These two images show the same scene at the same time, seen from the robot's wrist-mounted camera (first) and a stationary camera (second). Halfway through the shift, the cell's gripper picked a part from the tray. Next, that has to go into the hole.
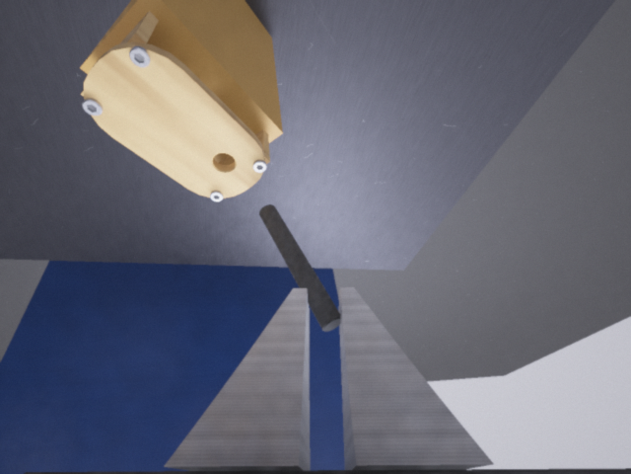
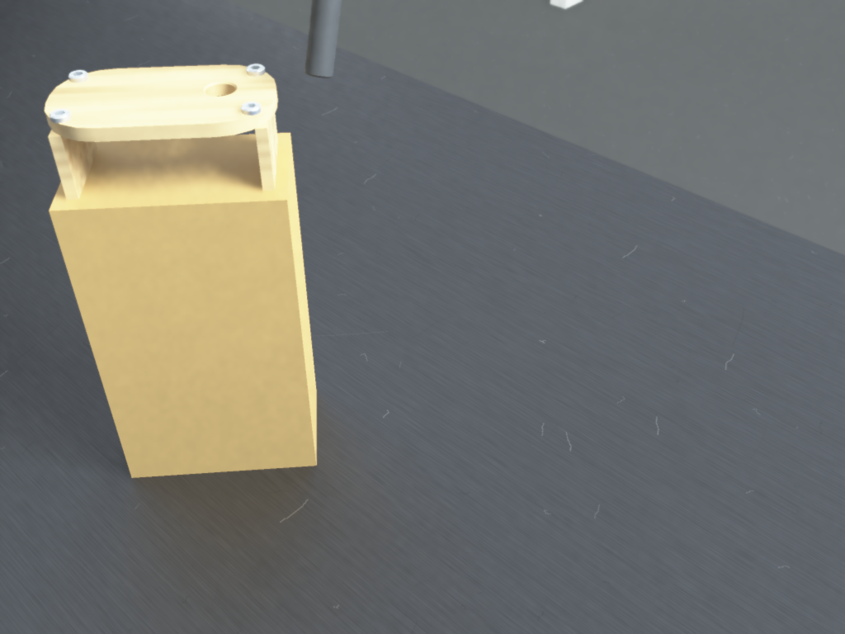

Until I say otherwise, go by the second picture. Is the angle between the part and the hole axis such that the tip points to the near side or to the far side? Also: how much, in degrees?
near side, 16°
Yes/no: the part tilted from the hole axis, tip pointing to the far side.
no
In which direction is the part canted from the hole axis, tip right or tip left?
left
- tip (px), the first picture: (267, 210)
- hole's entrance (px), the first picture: (224, 162)
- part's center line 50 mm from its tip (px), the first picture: (327, 315)
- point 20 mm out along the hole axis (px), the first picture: (220, 203)
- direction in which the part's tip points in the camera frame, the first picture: [-0.46, -0.68, 0.57]
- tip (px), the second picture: (318, 75)
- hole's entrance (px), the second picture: (220, 88)
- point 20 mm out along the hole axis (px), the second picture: (208, 10)
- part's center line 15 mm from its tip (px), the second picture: (325, 12)
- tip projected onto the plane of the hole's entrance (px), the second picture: (319, 88)
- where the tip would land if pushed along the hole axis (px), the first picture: (267, 204)
